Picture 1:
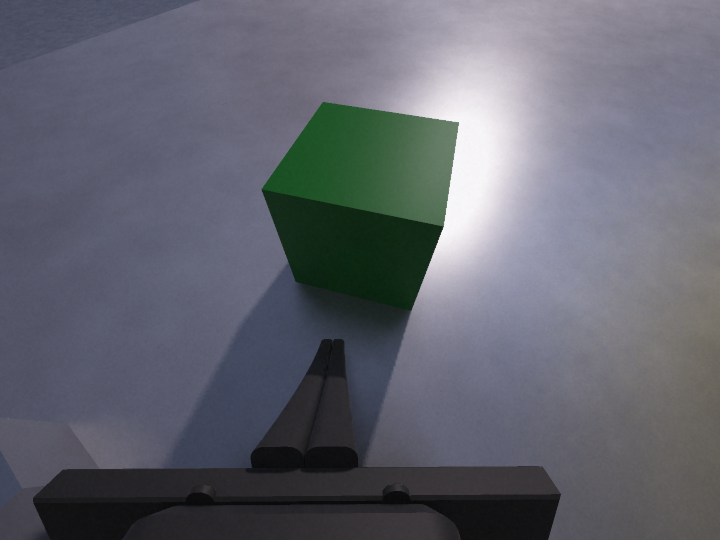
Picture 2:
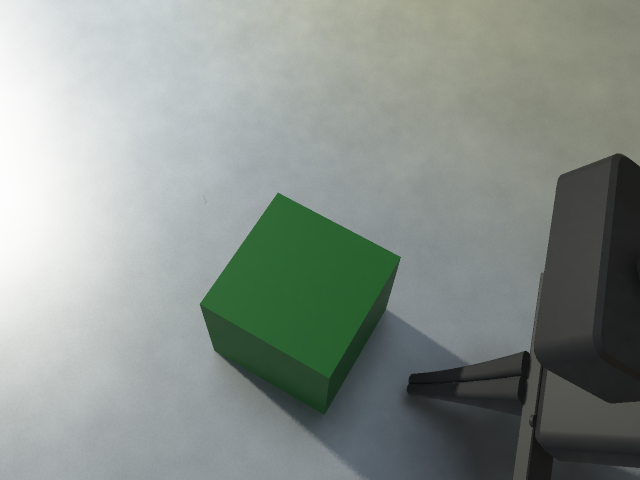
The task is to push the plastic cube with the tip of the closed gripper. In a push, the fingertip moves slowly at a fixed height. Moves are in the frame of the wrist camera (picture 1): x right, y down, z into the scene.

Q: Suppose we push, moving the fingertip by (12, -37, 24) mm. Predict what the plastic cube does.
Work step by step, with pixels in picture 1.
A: The push goes from (333, 342) to (361, 256).
In picture 1, it goes mostly up.
The center of mass is at (368, 210). Projected to the push's height, it's at (367, 240).
The push's line passes through the center of mass.
Pushing up, through the center of mass, slides it with almost no turn.
Answer: It slides along with almost no turn.

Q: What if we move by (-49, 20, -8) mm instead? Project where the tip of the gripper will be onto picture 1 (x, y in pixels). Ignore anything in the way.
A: (205, 399)
